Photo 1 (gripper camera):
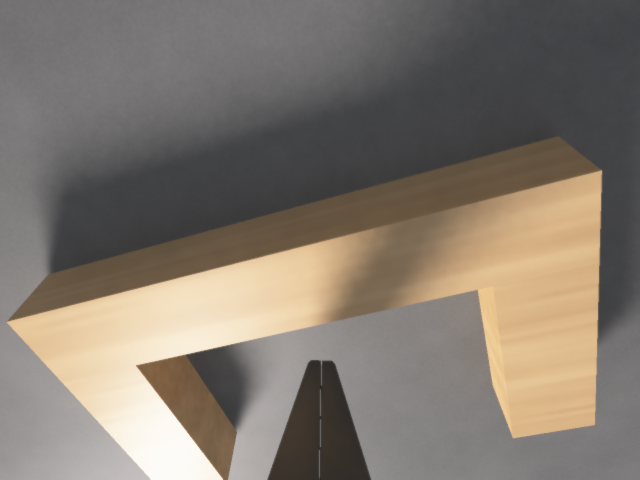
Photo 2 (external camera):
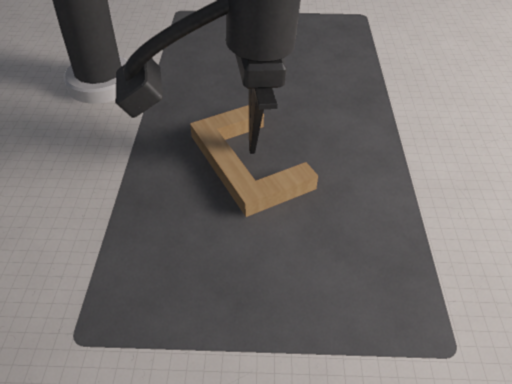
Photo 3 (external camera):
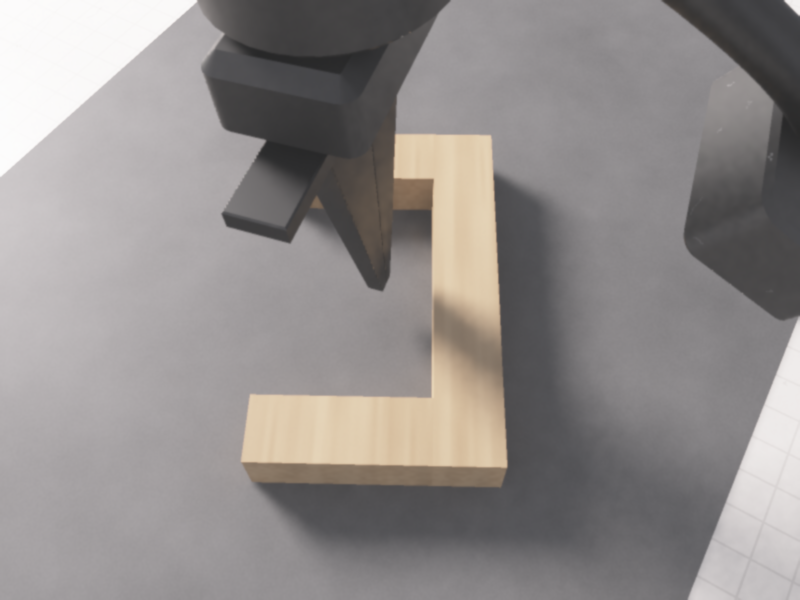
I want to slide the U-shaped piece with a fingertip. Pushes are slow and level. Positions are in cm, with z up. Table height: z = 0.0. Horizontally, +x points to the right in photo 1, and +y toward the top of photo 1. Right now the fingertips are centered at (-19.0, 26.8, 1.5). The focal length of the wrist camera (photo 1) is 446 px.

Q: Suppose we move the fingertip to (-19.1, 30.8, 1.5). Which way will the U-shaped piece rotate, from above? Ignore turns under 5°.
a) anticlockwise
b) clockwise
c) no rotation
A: c

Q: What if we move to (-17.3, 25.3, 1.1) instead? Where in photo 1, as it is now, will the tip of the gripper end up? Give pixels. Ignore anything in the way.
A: (375, 391)

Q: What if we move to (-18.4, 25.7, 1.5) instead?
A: (341, 391)

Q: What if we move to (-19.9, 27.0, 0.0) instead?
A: (292, 326)
